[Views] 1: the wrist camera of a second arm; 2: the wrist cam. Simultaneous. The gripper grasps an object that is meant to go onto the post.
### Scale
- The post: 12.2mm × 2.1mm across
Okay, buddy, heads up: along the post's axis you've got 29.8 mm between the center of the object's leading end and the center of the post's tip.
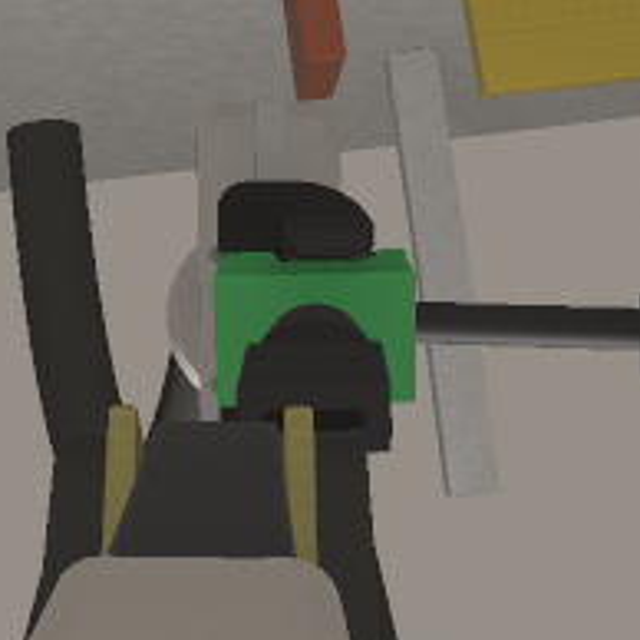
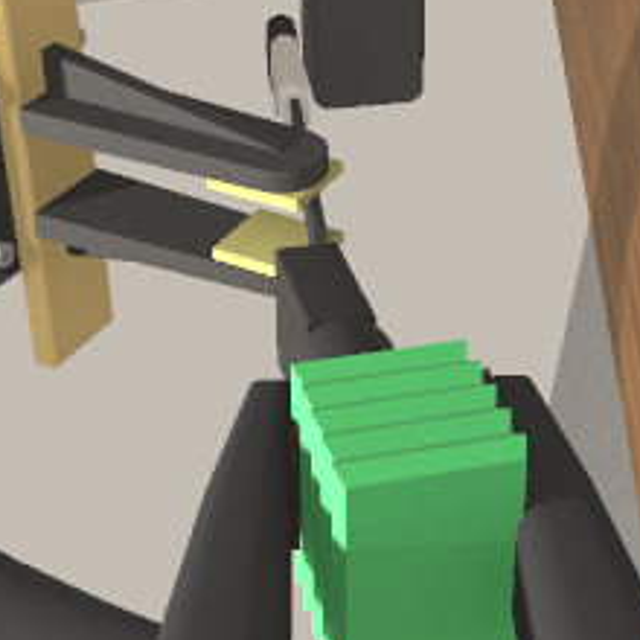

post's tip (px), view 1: (216, 431)
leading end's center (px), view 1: (314, 421)
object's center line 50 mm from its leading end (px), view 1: (315, 323)
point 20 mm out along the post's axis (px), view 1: (220, 395)
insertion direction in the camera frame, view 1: [0.00, -0.04, -1.00]
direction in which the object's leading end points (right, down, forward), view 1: [-0.06, 0.10, -0.99]
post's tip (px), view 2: (321, 257)
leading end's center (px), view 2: (306, 303)
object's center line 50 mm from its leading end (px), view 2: (404, 519)
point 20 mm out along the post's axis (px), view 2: (335, 325)
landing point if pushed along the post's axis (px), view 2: (289, 200)
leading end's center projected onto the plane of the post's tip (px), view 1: (332, 479)

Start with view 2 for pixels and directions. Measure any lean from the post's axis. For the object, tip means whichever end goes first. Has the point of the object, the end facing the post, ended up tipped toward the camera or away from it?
Away from it

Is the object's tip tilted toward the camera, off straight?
No.

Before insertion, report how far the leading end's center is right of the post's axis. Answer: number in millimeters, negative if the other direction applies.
-4

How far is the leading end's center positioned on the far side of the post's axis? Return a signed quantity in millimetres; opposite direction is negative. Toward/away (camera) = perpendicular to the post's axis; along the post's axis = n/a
-12

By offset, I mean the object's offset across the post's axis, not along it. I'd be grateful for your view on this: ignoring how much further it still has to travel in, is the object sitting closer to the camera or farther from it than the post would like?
closer

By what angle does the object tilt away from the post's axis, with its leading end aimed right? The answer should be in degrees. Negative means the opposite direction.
-8

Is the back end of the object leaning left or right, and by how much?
Right, 8°

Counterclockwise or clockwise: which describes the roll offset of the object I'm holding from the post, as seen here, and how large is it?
Clockwise, 2°.

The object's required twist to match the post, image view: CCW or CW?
CCW
